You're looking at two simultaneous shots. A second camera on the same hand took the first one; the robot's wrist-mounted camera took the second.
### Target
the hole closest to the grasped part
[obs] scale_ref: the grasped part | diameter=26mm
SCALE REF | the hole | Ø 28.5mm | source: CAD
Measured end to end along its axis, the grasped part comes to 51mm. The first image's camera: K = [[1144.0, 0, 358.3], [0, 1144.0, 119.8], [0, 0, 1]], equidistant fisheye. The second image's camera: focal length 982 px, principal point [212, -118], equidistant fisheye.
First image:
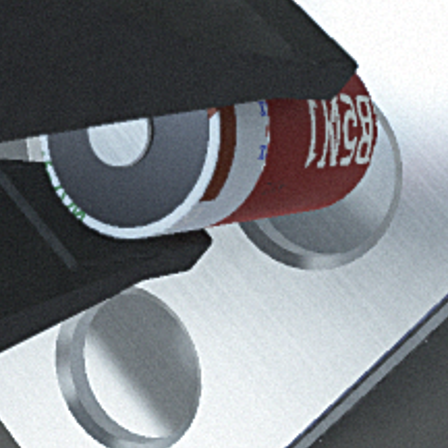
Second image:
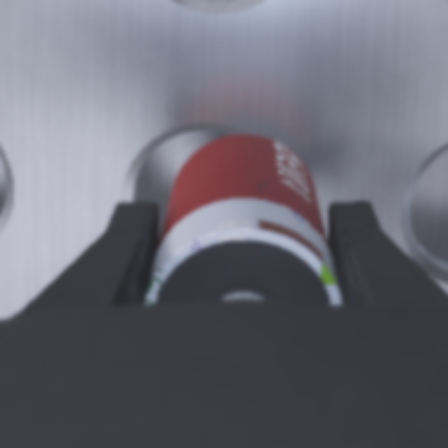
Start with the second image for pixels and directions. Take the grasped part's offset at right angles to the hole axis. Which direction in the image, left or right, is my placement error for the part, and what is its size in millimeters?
Right, 6.7 mm
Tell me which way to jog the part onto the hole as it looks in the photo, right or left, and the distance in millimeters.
Left, 6.7 millimeters
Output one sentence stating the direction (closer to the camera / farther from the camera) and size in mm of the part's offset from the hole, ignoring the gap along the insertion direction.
The part is 3.9 mm closer to the camera.
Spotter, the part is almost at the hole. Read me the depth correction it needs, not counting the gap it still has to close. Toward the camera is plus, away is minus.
-3.9 mm
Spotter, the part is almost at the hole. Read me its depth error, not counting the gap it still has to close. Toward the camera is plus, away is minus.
+3.9 mm
